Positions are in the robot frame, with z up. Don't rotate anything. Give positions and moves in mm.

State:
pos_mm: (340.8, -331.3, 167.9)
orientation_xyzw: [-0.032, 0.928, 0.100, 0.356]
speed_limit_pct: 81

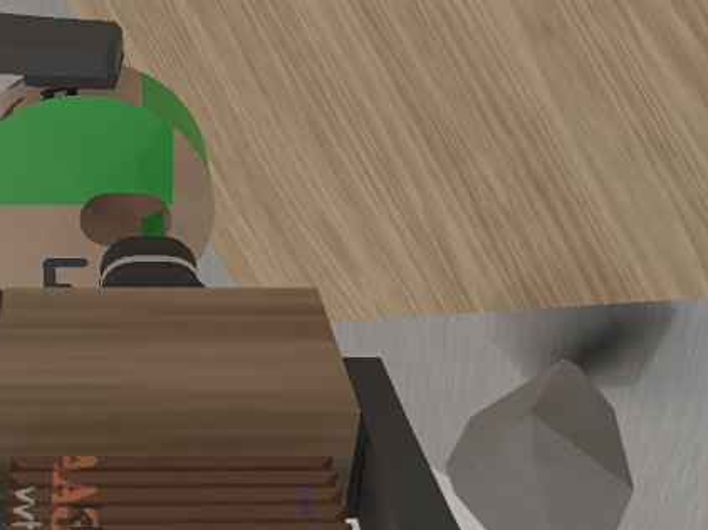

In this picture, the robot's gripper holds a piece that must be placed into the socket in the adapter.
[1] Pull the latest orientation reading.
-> [-0.032, 0.928, 0.100, 0.356]
